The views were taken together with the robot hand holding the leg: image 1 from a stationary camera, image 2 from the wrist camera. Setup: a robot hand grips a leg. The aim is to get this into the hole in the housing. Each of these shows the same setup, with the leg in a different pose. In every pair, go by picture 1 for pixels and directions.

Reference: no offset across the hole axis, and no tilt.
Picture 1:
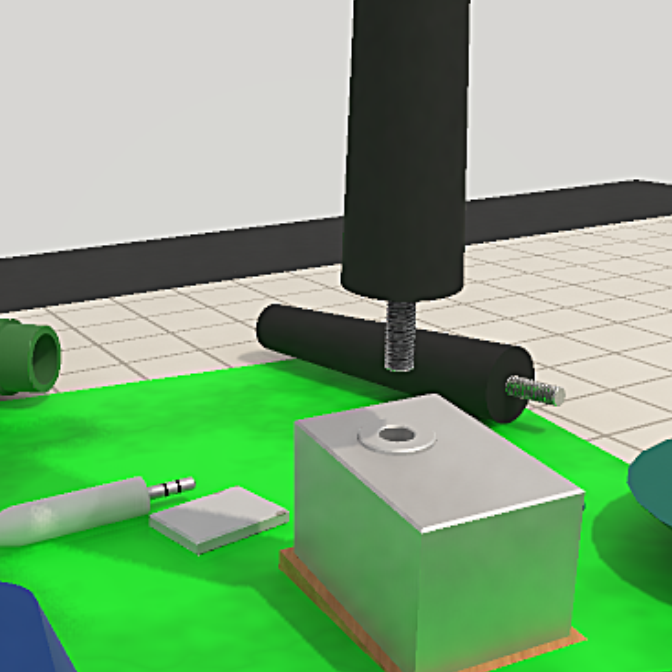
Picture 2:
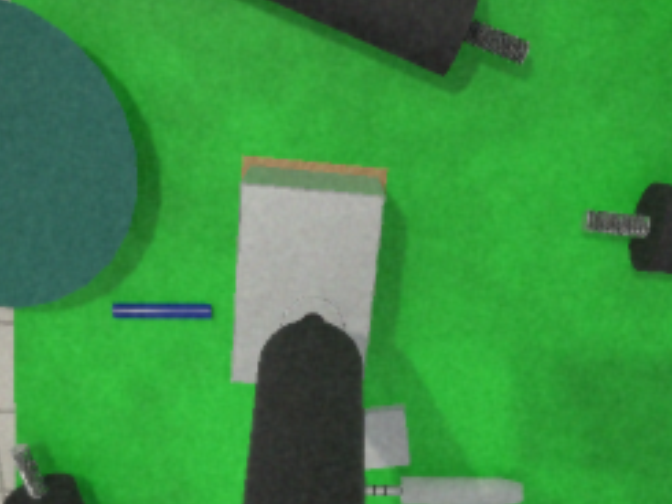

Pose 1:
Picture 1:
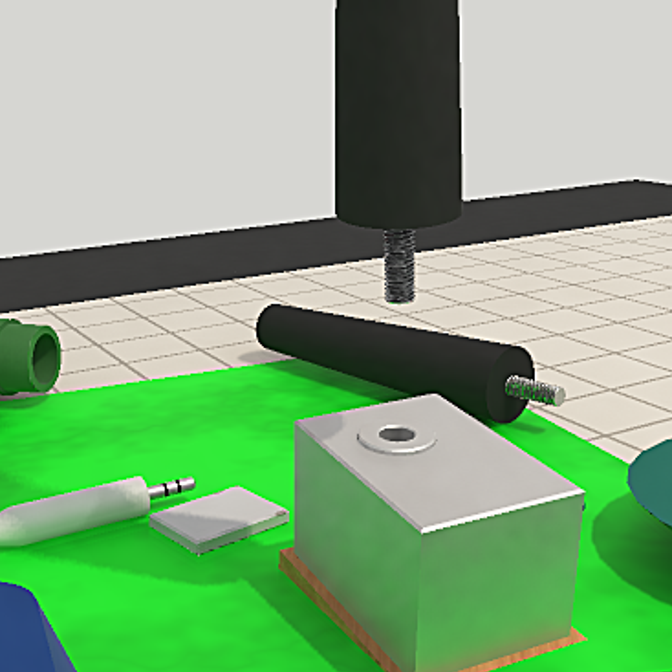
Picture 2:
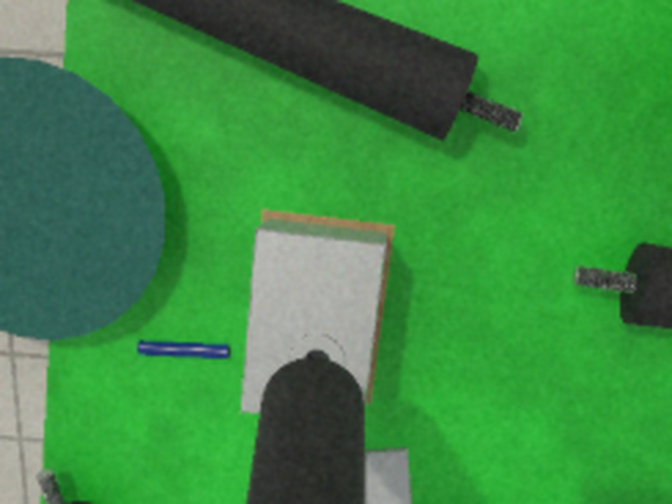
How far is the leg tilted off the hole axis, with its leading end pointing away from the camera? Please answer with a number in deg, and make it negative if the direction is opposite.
2
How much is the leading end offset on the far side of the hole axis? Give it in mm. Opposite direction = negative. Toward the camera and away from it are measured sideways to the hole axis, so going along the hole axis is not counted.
-1.5
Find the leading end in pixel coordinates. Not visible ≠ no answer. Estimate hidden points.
(399, 299)
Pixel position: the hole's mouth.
(396, 433)
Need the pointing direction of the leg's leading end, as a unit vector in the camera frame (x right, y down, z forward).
[0.04, 0.92, 0.39]

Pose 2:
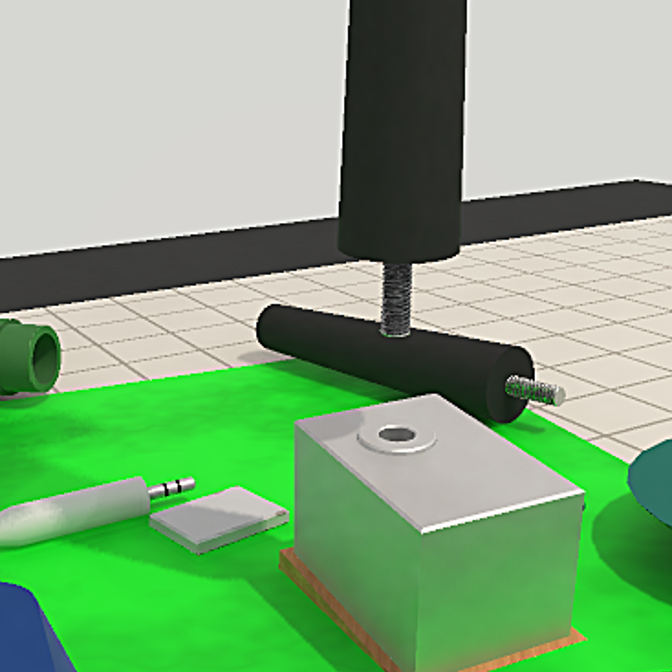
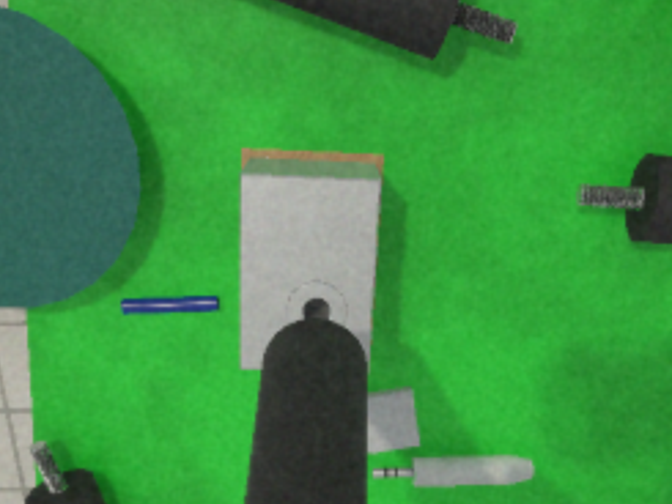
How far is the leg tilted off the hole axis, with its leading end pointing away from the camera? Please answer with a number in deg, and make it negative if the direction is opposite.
0
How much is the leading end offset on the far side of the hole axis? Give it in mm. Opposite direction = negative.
1.4
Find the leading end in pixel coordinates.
(395, 332)
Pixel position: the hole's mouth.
(396, 433)
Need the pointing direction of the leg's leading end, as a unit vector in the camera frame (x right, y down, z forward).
[-0.01, 0.93, 0.36]

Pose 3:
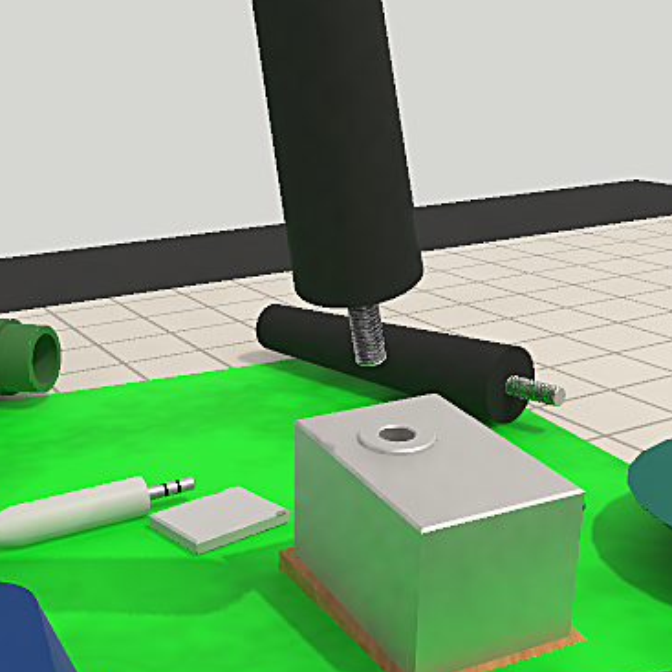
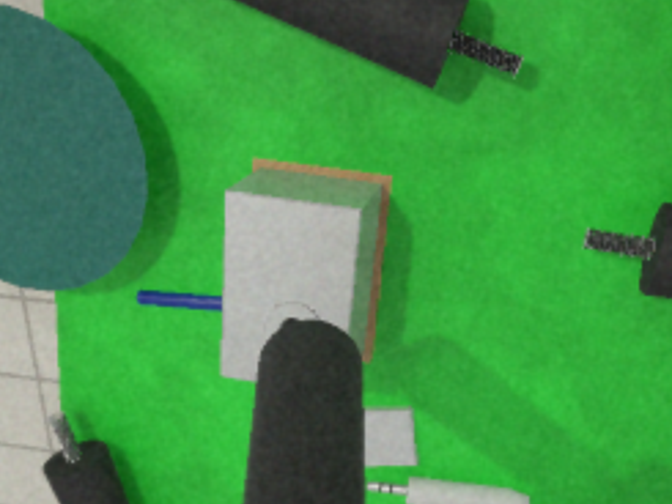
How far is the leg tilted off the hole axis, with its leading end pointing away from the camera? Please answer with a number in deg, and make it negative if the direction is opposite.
10
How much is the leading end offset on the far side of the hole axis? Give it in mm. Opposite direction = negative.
-9.2
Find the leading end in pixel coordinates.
(371, 359)
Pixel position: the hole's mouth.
(396, 433)
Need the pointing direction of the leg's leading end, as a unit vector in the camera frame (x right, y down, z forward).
[0.15, 0.85, 0.50]

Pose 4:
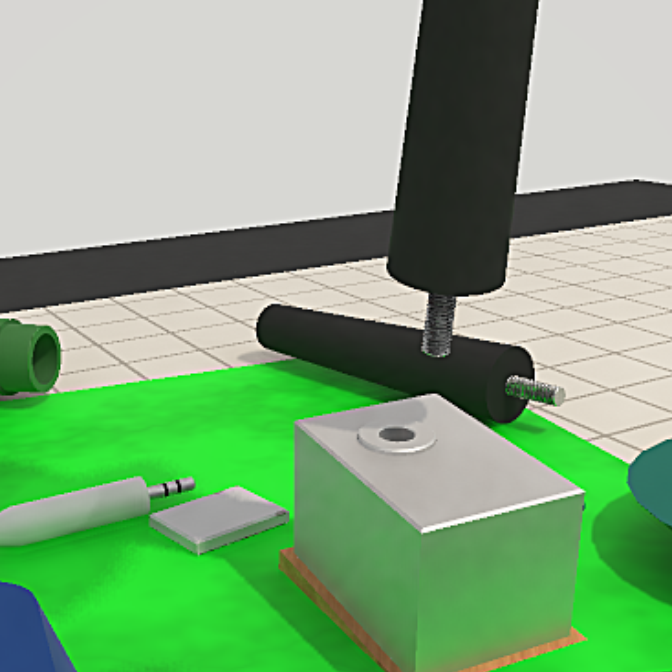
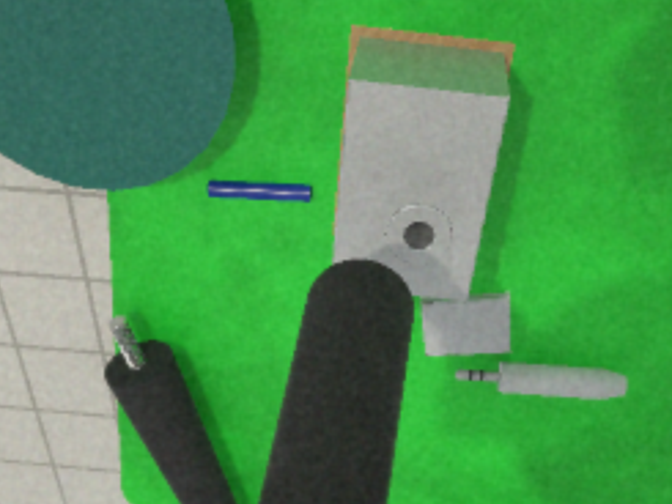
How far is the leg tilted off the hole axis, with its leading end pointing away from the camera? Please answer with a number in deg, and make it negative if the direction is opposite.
5
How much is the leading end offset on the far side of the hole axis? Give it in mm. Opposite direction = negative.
9.9
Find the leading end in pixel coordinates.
(435, 350)
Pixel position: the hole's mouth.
(396, 433)
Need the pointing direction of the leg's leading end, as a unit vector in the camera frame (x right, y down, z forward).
[-0.07, 0.89, 0.45]

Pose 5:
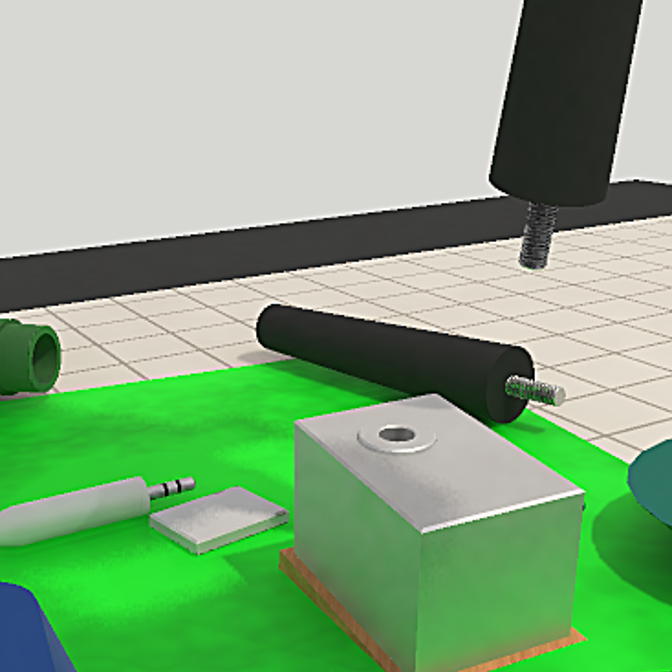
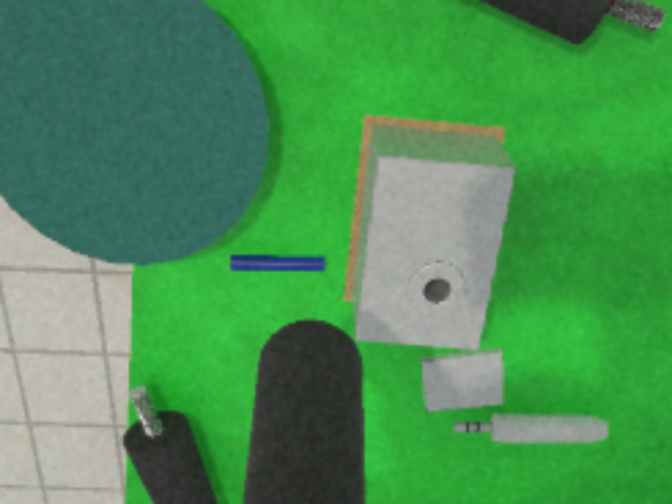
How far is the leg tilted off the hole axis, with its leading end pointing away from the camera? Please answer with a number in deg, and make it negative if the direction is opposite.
7
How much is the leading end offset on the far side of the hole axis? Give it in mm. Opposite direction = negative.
22.1
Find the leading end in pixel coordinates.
(532, 264)
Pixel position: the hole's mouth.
(396, 433)
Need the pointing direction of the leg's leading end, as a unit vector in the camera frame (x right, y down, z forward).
[-0.08, 0.87, 0.48]
